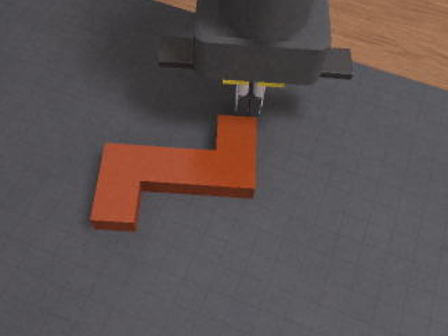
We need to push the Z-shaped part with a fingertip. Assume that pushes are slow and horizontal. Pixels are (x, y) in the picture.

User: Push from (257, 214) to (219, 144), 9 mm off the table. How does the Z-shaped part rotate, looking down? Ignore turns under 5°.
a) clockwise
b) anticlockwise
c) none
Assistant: b
